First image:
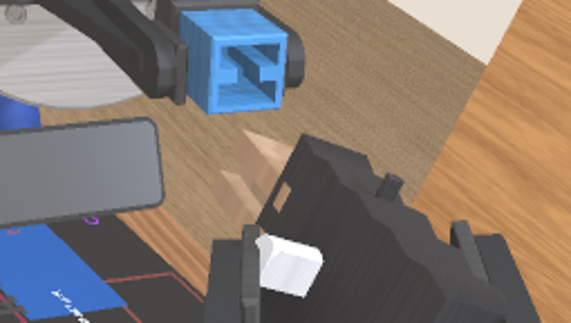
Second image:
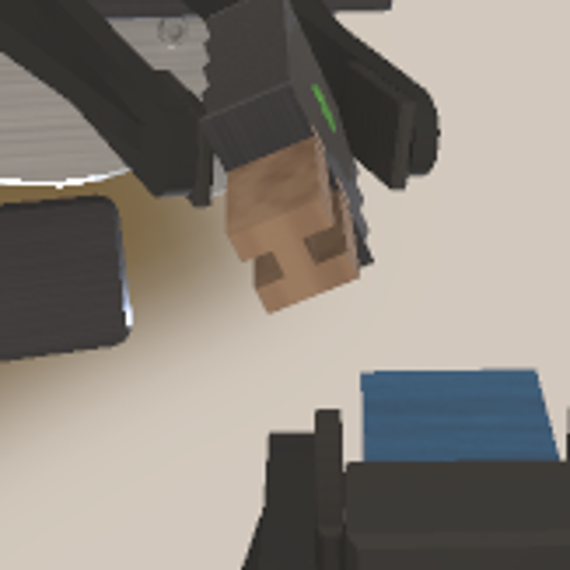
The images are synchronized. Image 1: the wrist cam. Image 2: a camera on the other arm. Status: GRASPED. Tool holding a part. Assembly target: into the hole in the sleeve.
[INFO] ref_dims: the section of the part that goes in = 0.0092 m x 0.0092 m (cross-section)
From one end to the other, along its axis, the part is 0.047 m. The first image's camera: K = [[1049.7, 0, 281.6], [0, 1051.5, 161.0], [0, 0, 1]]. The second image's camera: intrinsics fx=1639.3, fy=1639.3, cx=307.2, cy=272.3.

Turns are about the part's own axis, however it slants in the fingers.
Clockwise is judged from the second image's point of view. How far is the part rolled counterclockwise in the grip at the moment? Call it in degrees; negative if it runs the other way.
29
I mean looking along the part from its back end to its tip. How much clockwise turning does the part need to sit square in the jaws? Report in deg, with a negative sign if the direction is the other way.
-29
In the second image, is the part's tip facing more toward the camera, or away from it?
Toward
